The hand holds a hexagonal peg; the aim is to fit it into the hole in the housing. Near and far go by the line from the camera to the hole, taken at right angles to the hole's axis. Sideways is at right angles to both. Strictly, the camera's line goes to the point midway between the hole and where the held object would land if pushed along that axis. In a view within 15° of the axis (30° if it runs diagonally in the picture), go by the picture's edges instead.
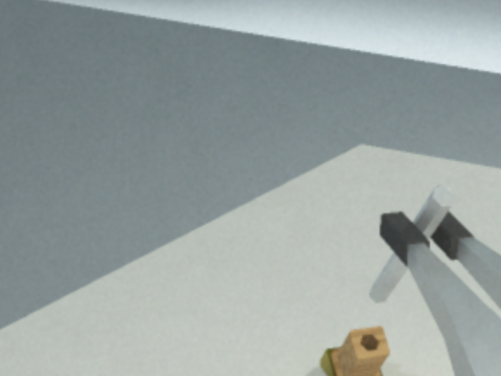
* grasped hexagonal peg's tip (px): (378, 294)
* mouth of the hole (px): (370, 342)
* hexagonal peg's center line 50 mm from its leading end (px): (417, 234)
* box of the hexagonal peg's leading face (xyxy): [369, 286, 386, 303]
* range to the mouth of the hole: 34.4 cm
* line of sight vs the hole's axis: 28°
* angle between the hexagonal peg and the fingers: 52°
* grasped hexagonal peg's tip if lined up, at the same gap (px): (389, 311)
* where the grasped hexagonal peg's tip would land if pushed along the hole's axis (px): (359, 327)
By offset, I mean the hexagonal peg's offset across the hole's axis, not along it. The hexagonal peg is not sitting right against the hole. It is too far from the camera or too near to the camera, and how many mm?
Too far from the camera, by 3.5 mm.
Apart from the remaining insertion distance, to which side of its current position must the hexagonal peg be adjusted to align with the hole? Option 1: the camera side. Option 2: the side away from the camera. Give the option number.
1
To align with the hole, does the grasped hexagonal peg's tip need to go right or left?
right
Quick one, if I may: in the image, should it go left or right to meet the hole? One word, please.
right
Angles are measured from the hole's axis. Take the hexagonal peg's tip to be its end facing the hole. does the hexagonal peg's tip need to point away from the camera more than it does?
no
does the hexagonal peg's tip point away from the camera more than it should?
yes
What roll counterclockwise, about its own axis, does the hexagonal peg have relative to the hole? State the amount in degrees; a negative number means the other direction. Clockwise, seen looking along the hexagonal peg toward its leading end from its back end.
1
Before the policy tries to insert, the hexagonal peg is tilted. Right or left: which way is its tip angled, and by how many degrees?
Left, 2 degrees
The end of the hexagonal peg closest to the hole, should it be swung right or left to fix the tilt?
It should be swung right.
